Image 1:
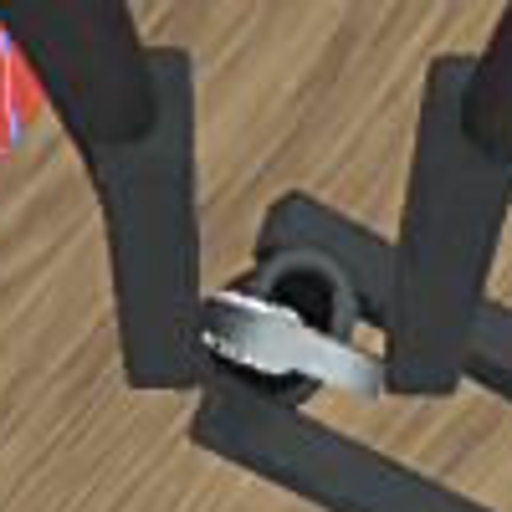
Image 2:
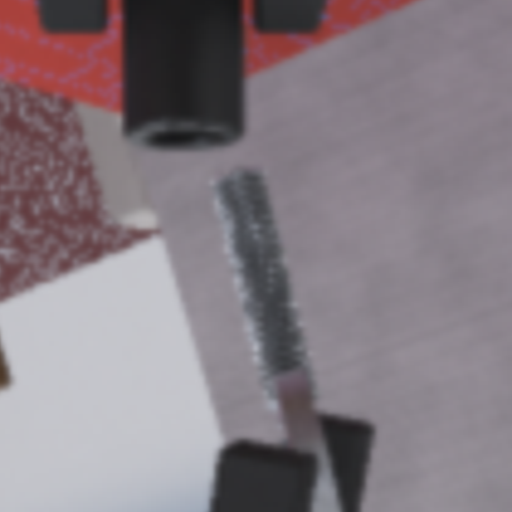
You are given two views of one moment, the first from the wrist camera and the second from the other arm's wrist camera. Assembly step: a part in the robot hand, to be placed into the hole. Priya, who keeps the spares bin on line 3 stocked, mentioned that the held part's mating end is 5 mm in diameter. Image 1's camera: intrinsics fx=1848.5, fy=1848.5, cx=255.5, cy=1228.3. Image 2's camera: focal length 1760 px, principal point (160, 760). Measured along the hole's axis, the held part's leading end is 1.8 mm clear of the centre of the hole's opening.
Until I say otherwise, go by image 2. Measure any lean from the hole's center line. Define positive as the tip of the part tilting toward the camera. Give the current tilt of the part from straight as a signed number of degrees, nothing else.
-7
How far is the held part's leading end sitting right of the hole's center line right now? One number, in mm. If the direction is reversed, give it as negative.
4.6
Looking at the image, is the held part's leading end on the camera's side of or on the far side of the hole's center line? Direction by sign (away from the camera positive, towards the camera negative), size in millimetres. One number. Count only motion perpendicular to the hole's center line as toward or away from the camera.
6.7
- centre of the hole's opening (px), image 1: (304, 305)
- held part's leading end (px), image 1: (225, 322)
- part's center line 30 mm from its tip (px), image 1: (306, 350)
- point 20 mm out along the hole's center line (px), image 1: (358, 251)
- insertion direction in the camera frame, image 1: [-0.20, -0.25, 0.95]
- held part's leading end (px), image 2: (237, 177)
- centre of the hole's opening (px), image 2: (184, 139)
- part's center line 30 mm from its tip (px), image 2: (319, 505)
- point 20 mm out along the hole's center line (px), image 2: (186, 379)
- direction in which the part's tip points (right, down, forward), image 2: [-0.24, -0.97, 0.01]
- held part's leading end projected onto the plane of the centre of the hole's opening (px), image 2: (237, 155)
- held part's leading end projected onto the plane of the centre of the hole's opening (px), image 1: (221, 326)
